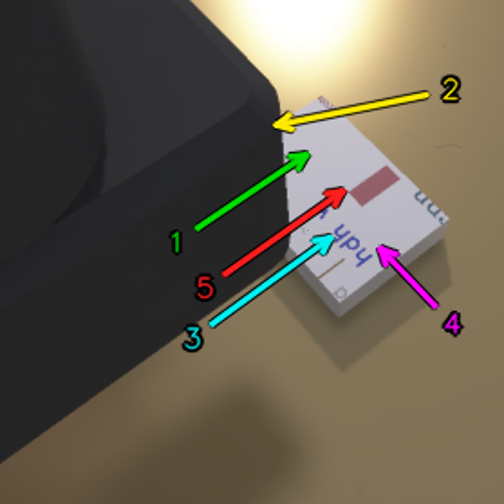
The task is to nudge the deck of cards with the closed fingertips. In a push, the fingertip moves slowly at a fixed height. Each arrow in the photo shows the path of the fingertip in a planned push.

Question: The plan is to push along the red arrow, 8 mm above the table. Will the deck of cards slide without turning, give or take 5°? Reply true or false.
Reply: true
